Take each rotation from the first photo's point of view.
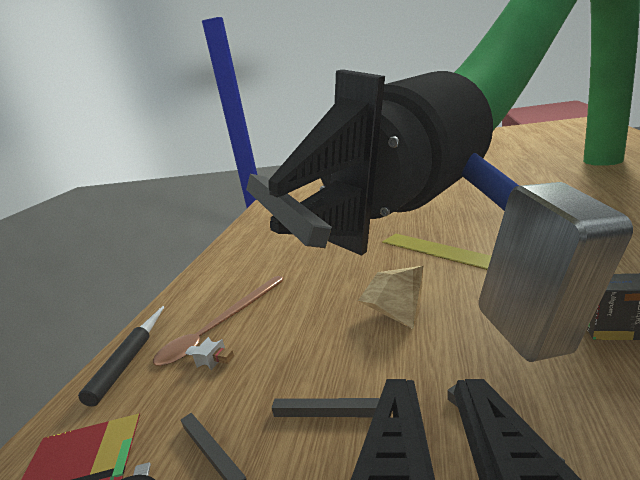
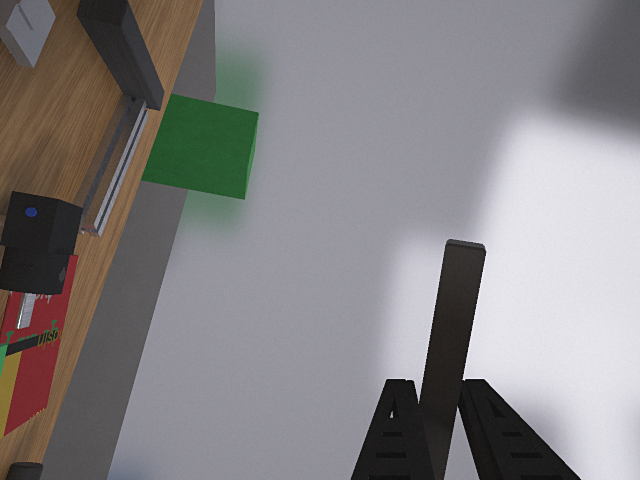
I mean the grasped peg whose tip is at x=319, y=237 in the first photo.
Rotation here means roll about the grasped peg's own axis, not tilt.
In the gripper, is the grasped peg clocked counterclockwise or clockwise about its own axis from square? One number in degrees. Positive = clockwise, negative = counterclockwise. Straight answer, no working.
19
